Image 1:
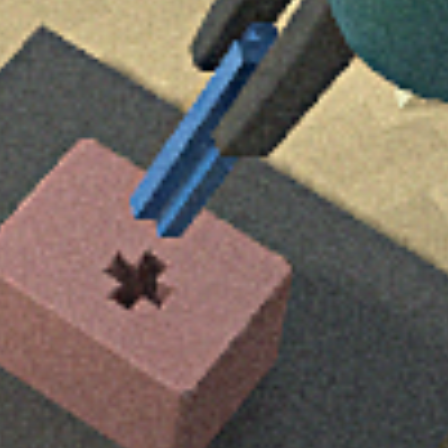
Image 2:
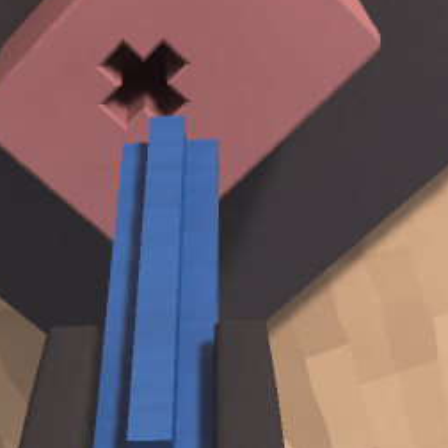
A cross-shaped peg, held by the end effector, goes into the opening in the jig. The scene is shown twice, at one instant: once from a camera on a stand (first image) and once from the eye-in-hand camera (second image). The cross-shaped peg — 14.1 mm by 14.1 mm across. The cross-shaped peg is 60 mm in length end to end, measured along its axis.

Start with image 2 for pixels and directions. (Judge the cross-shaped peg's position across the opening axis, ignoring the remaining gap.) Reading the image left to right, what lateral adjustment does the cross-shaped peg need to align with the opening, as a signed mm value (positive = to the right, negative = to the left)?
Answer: -4 mm
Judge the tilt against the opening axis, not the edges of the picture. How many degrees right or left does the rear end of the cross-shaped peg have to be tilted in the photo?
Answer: 2° right.
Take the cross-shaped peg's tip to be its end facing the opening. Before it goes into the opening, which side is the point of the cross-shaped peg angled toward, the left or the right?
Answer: It's angled toward the right.
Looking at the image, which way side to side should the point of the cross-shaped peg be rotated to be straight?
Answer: Left
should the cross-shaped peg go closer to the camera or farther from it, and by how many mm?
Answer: closer to the camera, 4 mm
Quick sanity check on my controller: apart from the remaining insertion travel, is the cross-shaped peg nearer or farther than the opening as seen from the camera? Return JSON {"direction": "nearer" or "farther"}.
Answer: {"direction": "farther"}
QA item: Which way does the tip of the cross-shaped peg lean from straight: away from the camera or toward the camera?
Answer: The tip leans 17° toward the camera.
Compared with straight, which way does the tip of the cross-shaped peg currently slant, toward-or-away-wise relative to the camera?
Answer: Toward the camera
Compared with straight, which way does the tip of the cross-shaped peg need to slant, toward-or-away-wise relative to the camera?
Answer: Away from the camera
